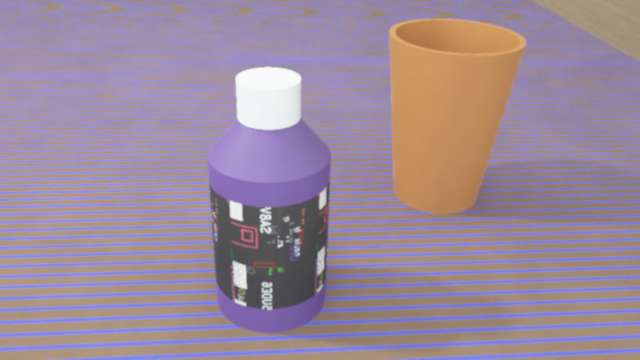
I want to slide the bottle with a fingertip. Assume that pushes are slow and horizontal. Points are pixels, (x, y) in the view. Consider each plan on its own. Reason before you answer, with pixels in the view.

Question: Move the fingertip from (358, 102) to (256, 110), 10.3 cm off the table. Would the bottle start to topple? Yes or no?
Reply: Center of mass: (270, 215)
The push is 10.3 cm up, and the edge of the base is 2.8 cm past the center of mass.
Tipping takes table friction over about 0.3, and most tables have more.
Answer: Yes

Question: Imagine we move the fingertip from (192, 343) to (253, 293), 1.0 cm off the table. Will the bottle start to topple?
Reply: Center of mass: (270, 215)
The push is 1.0 cm up, and the edge of the base is 2.8 cm past the center of mass.
Tipping takes table friction over about 2.8, and most tables have less.
Answer: No.

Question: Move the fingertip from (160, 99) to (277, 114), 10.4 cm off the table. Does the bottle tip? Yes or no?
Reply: Center of mass: (270, 215)
The push is 10.4 cm up, and the edge of the base is 2.8 cm past the center of mass.
Tipping takes table friction over about 0.3, and most tables have more.
Answer: Yes

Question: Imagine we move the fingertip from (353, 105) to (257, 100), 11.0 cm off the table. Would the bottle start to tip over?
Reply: Center of mass: (270, 215)
The push is 11.0 cm up, and the edge of the base is 2.8 cm past the center of mass.
Tipping takes table friction over about 0.3, and most tables have more.
Answer: Yes
